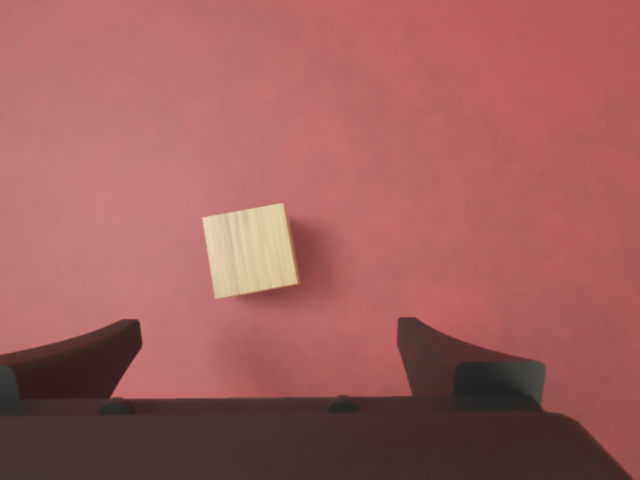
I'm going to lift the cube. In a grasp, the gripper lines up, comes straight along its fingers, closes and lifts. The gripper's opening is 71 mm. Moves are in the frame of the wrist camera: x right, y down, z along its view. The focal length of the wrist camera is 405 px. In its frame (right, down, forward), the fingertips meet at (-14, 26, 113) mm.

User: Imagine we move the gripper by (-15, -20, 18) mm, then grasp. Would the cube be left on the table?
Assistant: No

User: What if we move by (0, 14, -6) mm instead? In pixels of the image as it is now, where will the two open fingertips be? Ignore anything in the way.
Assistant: (132, 391) and (401, 389)

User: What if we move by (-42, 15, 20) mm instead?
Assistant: (39, 366) and (257, 364)
